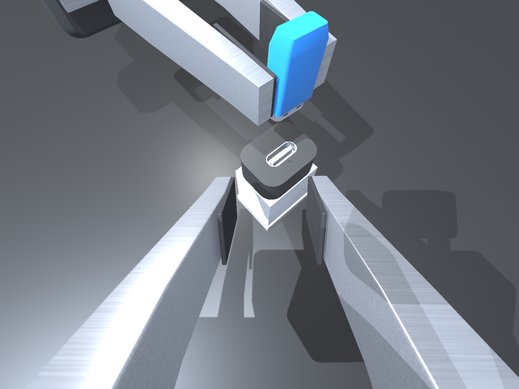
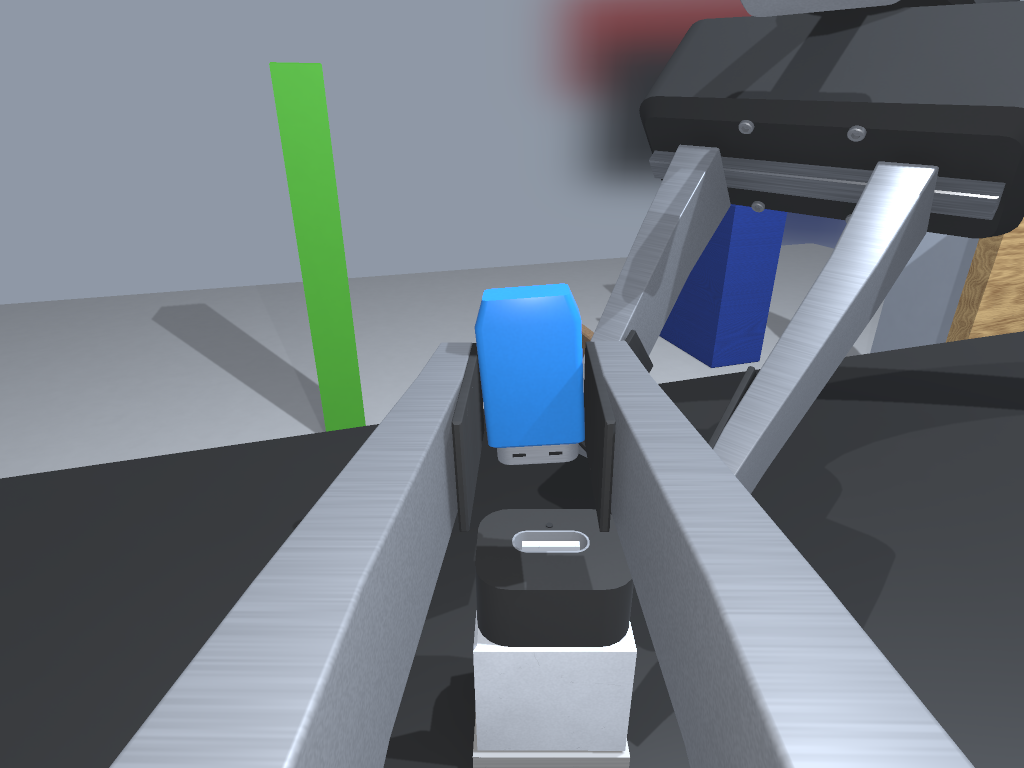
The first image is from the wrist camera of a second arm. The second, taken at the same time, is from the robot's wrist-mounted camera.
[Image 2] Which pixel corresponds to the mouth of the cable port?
(550, 541)
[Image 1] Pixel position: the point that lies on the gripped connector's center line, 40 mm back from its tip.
(301, 31)
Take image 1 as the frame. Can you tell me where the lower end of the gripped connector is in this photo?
(286, 110)
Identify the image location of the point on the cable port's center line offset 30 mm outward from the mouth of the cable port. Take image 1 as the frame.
(286, 121)
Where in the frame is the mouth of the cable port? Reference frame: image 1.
(281, 153)
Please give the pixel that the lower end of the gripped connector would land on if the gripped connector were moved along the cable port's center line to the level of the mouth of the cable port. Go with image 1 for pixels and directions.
(281, 144)
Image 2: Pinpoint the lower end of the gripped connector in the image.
(538, 455)
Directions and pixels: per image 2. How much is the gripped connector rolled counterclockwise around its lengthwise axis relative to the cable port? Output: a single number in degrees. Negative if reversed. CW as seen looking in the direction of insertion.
-1.4
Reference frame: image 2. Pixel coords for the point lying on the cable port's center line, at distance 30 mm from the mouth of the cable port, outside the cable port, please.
(553, 449)
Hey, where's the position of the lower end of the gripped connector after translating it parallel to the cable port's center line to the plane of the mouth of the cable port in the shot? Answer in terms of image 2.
(536, 553)
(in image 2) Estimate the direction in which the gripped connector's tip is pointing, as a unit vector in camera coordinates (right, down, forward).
[0.08, 0.90, 0.42]
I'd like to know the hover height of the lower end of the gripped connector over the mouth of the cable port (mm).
31.0 mm
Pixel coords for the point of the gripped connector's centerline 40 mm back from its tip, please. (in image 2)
(526, 302)
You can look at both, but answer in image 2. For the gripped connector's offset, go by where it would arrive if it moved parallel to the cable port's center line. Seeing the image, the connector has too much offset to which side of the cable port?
The left
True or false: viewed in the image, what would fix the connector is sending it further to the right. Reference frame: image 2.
True
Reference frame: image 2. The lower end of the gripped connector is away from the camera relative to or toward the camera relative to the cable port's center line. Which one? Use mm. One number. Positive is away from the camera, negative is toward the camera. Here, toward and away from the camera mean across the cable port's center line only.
-5.1
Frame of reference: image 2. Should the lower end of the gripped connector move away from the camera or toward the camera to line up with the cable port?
away
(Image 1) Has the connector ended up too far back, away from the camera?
Yes
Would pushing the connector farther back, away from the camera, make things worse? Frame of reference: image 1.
Yes
